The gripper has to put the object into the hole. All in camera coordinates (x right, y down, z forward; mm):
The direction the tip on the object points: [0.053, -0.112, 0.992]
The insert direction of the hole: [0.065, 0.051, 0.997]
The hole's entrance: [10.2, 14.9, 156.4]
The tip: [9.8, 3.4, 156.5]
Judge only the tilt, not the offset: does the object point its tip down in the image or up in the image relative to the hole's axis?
Up
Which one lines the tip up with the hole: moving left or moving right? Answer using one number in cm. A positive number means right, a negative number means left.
0.0
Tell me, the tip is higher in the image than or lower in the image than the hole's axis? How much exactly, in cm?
Higher, 1.2 cm
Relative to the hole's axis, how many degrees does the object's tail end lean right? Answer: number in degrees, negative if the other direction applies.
1
